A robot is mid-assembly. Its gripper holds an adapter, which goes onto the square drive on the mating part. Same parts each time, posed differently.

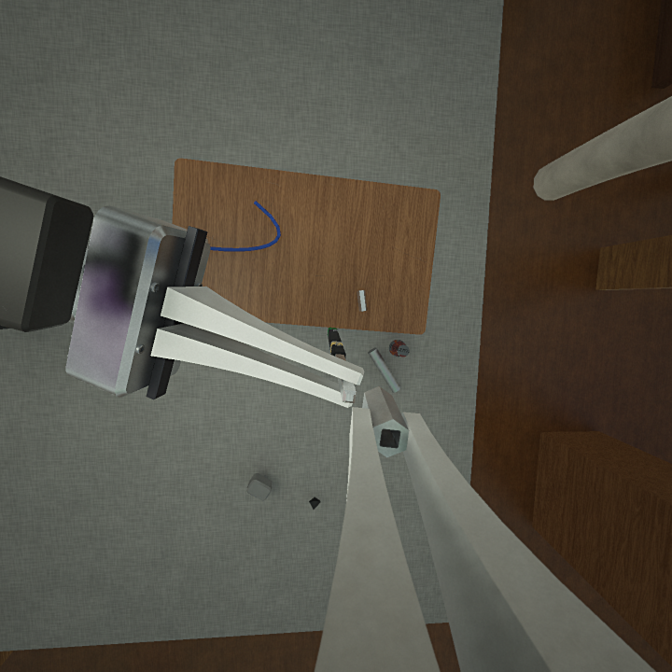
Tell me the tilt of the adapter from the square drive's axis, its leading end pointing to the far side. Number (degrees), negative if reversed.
1
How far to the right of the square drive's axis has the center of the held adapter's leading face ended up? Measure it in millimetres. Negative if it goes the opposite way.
11.5
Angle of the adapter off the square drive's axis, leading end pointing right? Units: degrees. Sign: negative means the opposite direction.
2
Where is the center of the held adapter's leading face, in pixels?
(377, 401)
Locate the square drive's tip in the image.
(349, 397)

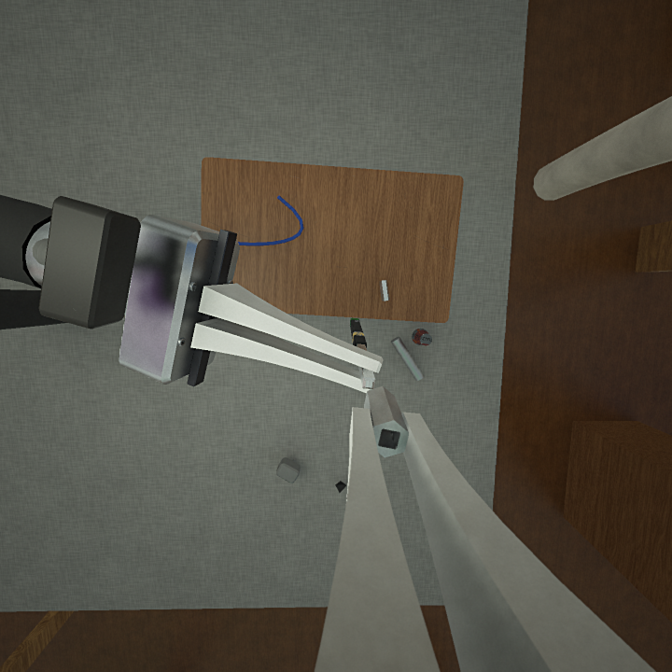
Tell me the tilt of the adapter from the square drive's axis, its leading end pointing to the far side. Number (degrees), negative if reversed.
2
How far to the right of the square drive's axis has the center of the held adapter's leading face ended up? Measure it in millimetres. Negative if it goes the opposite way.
2.8
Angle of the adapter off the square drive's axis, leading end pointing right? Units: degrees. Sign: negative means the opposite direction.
0
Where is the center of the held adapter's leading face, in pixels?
(379, 400)
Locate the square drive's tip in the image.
(369, 384)

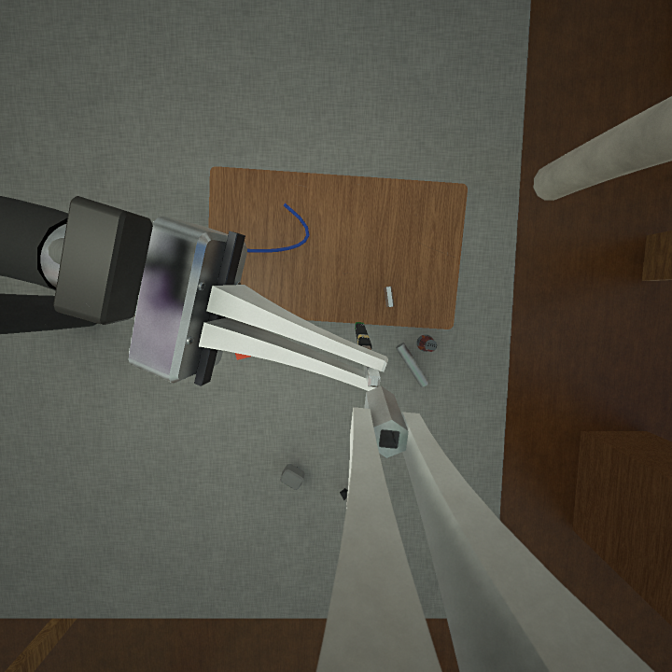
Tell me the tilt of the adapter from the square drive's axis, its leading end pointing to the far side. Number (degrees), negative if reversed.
0
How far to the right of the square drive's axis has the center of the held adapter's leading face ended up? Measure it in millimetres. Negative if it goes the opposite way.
0.0
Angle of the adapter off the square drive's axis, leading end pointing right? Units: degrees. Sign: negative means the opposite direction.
0
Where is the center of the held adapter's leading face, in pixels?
(379, 400)
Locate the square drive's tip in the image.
(374, 382)
